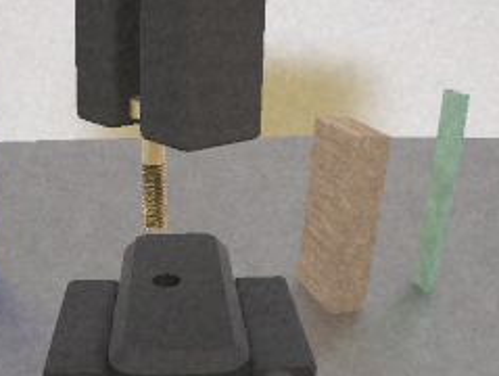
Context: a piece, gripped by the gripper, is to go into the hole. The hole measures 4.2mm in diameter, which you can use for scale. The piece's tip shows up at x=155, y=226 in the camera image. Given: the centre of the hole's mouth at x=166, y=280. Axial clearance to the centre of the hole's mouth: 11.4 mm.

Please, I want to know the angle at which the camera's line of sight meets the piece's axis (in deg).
68°

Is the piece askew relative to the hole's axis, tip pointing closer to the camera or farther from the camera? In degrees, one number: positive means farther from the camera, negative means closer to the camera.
0

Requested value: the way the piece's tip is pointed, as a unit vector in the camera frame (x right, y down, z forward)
[-0.03, 0.94, 0.33]

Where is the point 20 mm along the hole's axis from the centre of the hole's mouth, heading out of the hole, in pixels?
x=163, y=146

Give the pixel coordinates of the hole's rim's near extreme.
x=166, y=287

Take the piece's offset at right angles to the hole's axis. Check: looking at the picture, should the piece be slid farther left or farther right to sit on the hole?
Farther right

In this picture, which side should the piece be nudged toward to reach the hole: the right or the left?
It should be nudged toward the right.

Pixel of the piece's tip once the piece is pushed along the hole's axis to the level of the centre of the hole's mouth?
x=158, y=304

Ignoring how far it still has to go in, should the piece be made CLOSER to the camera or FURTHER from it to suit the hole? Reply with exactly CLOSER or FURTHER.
FURTHER

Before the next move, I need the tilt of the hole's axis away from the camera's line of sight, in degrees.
63°

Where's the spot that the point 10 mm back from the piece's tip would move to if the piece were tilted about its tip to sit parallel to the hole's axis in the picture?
x=153, y=150
